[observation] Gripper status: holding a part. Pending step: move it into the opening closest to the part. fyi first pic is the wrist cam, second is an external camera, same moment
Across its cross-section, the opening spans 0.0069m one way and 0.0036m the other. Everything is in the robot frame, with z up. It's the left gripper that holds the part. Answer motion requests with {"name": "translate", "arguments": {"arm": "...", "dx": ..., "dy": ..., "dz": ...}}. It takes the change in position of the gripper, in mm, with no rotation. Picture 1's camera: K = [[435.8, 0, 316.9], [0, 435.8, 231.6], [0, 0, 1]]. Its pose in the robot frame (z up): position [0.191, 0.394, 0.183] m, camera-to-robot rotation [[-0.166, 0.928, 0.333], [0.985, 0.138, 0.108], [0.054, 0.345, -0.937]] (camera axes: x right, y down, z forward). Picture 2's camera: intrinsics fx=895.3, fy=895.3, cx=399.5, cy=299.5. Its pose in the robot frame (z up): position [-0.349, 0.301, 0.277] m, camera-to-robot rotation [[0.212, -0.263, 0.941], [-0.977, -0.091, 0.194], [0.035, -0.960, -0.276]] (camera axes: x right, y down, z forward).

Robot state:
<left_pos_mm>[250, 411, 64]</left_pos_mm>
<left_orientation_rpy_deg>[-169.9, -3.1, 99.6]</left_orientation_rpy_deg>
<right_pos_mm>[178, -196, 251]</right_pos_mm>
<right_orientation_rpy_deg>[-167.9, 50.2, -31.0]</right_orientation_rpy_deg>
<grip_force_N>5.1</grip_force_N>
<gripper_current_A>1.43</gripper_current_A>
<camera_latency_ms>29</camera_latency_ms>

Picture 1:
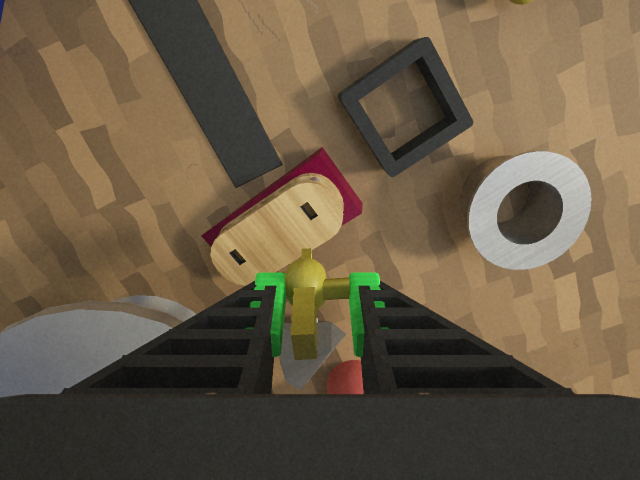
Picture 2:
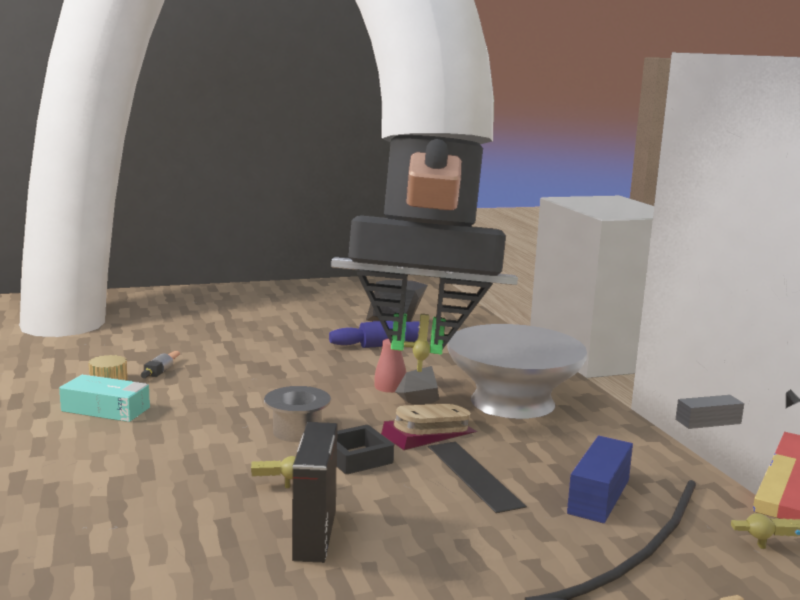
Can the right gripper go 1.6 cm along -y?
{"name": "translate", "arguments": {"arm": "right", "dx": 0, "dy": -16, "dz": 0}}
